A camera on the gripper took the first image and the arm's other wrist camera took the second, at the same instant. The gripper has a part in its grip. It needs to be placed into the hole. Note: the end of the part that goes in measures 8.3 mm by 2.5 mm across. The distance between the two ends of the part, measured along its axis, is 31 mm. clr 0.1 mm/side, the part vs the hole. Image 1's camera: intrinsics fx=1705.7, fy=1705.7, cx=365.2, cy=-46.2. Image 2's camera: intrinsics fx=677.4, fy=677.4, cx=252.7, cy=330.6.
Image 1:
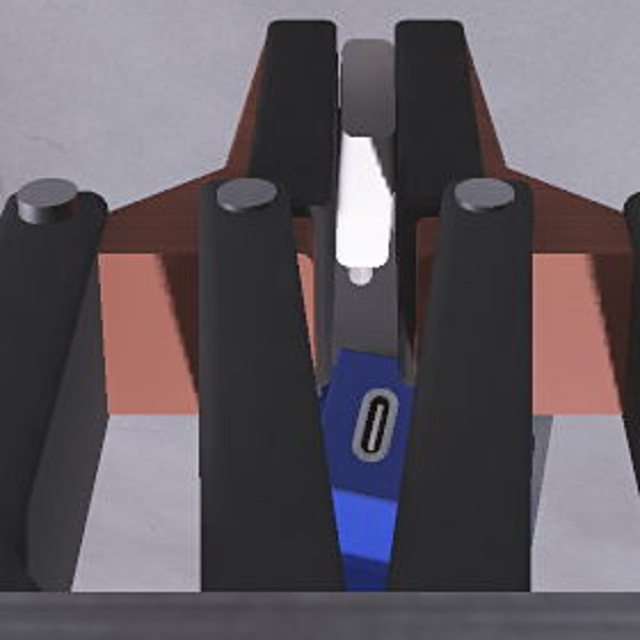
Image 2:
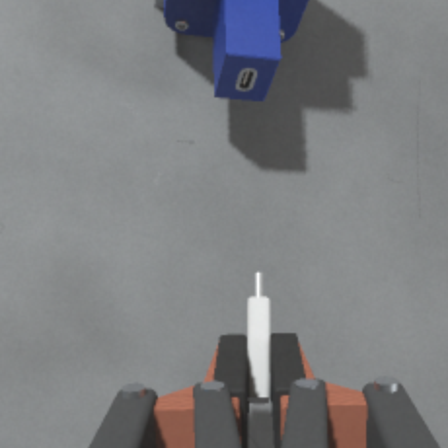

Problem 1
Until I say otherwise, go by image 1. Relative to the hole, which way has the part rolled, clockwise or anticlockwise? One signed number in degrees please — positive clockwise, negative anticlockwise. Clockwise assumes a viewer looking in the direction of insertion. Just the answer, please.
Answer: -12.7
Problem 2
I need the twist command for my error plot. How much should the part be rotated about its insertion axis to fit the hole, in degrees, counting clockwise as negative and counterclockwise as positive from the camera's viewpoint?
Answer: -12.7°
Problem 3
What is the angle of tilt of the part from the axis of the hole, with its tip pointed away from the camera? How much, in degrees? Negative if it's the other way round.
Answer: 0.5
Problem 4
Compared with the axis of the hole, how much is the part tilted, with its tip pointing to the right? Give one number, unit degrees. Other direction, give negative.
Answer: -2.0
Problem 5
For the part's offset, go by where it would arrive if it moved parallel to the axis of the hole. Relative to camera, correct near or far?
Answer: Far
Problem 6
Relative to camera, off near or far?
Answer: Near
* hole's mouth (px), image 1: (375, 424)
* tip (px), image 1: (360, 250)
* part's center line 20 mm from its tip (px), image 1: (365, 150)
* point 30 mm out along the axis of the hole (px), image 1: (374, 323)
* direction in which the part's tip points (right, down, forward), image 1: [-0.03, 0.62, 0.78]
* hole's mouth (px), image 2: (246, 79)
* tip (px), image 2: (258, 276)
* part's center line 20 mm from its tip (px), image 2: (258, 355)
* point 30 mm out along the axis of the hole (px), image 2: (249, 178)
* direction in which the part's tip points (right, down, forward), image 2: [0.00, -0.97, 0.24]
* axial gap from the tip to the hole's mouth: 60.0 mm
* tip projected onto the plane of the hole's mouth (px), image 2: (250, 64)
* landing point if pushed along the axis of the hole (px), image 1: (365, 472)
